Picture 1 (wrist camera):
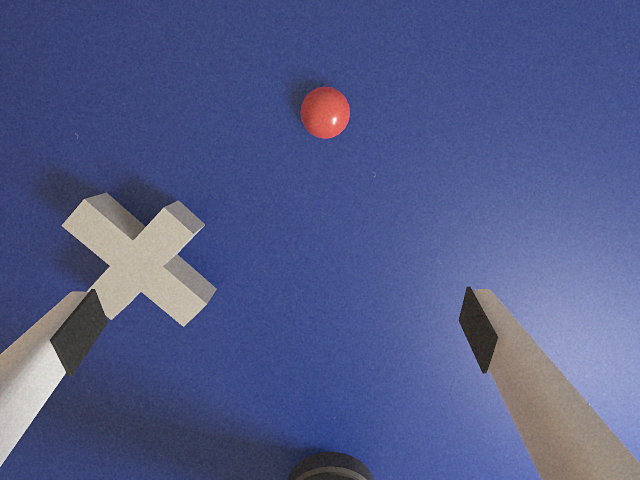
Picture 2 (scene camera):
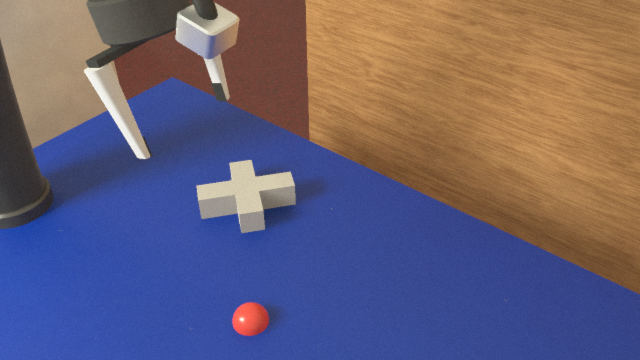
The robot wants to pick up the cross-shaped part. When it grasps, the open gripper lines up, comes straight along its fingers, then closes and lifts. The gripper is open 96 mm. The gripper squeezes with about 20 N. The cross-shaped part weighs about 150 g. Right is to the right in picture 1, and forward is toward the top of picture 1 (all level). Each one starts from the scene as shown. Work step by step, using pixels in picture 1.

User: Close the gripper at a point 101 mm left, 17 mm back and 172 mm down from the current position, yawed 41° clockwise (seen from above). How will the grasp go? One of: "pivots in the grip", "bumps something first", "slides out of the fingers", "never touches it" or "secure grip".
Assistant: Open fingertips: [105, 176] and [217, 262]
Their height above the table: 39 mm
Way in: clear.
Between the pads: nothing. They close 7 mm short of it.
Answer: never touches it

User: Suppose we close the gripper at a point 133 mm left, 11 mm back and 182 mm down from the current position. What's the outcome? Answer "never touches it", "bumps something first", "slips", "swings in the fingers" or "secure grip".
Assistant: Open fingertips: [59, 210] and [190, 209]
Their height above the table: 29 mm
Way in: clear.
The fingers overlap it by 3 mm from their tips.
They meet a corner or a slope.
That's too steep for friction to hold.
Answer: slips

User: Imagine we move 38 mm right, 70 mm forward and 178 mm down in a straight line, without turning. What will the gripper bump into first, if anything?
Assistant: Path of the gripper's tip: [282, 304] to [361, 92]
Height above the table: 210 mm to 33 mm
Nothing is in the way.
Answer: Nothing

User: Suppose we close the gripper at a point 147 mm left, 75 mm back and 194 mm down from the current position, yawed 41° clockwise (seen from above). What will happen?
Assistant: Open fingertips: [74, 247] and [174, 319]
Their height above the table: 16 mm
Way in: clear.
The fingers overlap it by 16 mm from their tips.
Width at the pads: 28 mm
Once gripped, the pads press on it head-on.
Weight: about 150 g
Center of mass: [145, 259]
The pads can hold that.
Answer: It's held firmly, and lifts cleanly.

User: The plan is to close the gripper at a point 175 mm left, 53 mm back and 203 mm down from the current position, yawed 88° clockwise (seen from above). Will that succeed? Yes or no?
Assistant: Open fingertips: [80, 197] and [104, 308]
Their height above the table: 7 mm
Way in: clear.
The fingers overlap it by 23 mm from their tips.
They only catch its edge, so the first finger pushes it aside.
Answer: No

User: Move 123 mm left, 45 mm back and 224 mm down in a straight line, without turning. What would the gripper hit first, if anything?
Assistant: Path of the gripper's tip: [282, 304] to [165, 239]
Height above the table: 210 mm to -13 mm
After 208 mm, a finger hits the cross-shaped part at [110, 251].
Answer: The cross-shaped part
